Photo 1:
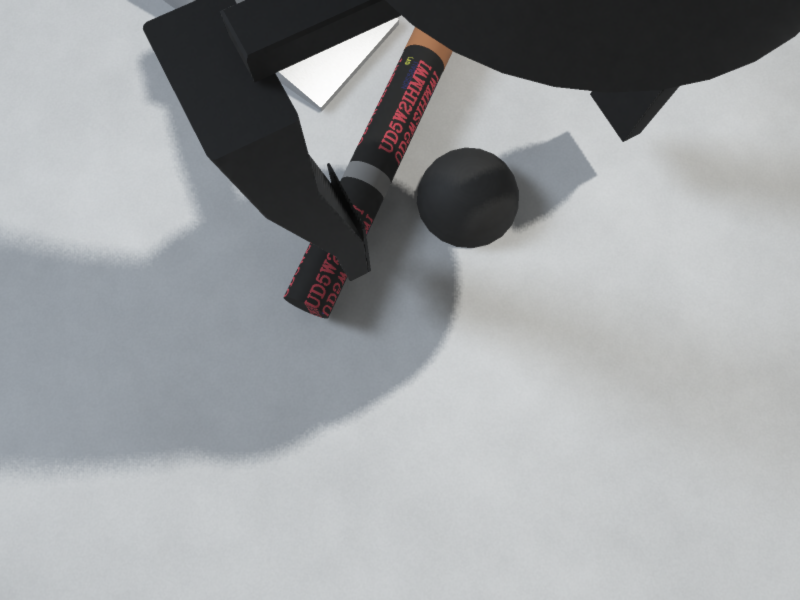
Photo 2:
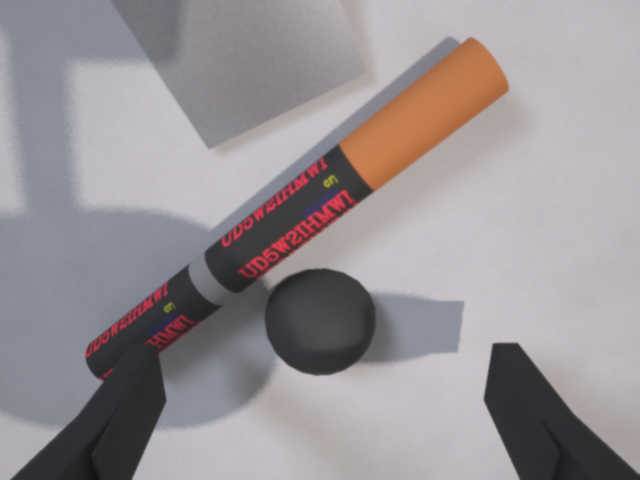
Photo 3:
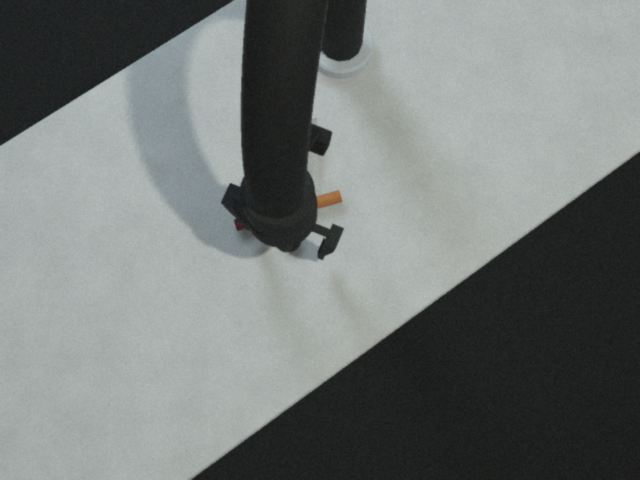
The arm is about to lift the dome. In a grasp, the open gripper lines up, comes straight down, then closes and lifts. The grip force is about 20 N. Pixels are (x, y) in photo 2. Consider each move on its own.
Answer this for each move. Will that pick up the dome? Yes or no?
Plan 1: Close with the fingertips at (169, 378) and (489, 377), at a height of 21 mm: No
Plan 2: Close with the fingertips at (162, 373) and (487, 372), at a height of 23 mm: No
